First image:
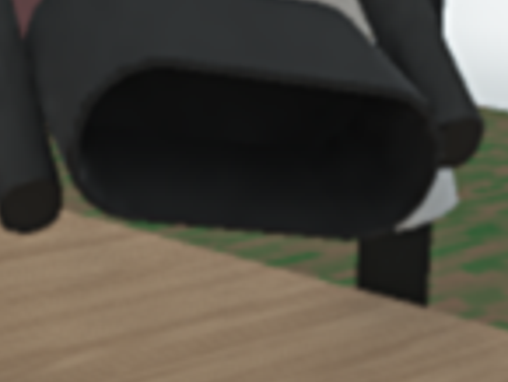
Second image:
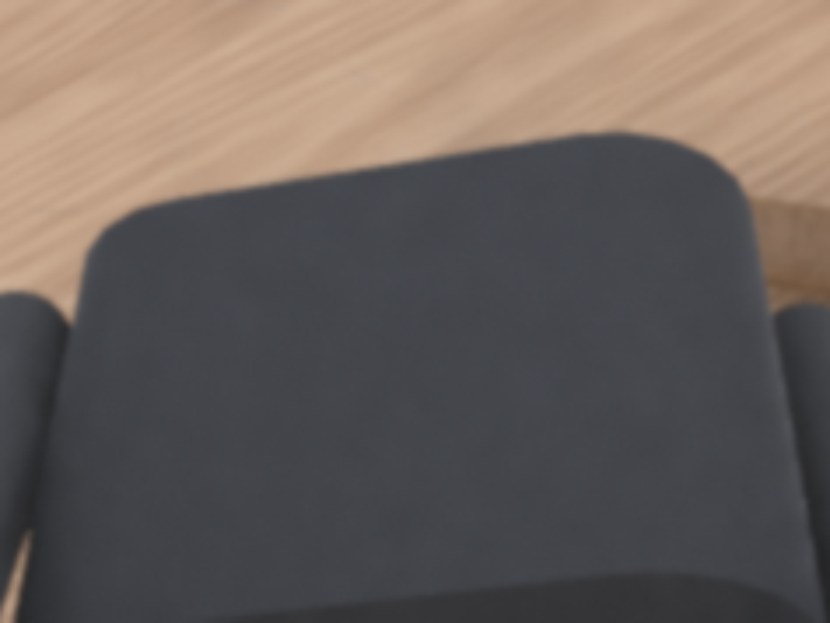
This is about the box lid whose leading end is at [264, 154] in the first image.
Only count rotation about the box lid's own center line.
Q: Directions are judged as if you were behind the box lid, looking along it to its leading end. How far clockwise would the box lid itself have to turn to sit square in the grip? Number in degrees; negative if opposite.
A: 15
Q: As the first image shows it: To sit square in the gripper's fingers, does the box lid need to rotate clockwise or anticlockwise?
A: Anticlockwise
